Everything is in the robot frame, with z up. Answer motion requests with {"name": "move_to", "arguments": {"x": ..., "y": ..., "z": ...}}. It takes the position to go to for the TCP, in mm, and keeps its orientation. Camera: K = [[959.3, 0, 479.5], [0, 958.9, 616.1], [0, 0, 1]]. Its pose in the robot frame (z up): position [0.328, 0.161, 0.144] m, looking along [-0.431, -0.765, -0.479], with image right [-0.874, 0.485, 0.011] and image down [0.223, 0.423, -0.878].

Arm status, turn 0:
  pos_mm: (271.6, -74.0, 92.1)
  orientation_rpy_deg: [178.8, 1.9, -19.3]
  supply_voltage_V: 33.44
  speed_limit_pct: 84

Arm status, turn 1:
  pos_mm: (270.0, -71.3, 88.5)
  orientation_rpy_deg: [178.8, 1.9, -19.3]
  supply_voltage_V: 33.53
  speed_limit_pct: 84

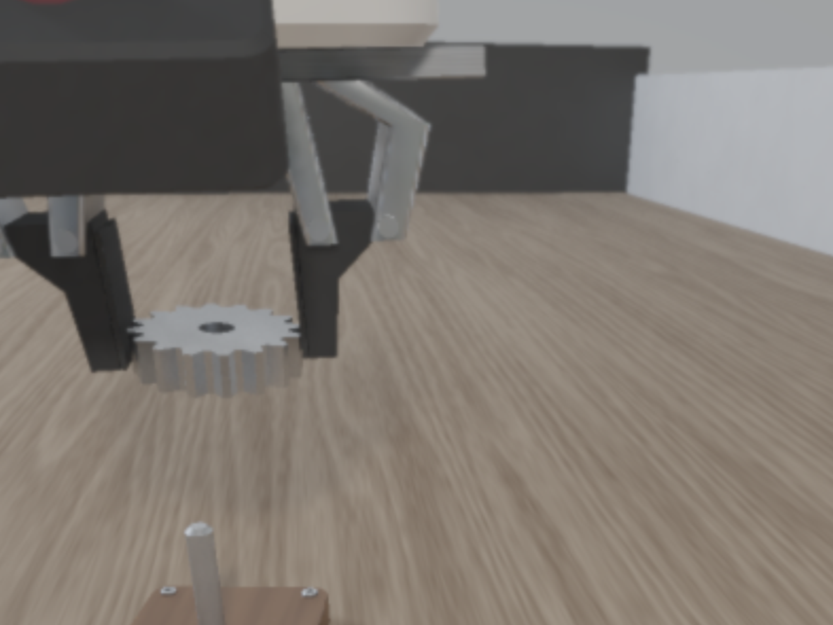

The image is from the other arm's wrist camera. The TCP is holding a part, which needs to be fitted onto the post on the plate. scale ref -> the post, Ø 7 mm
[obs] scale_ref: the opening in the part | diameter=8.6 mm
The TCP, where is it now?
(270.0, -71.3, 88.5)
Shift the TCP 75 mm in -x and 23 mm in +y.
{"name": "move_to", "arguments": {"x": 195.0, "y": -48.3, "z": 88.5}}
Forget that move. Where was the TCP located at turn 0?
(271.6, -74.0, 92.1)
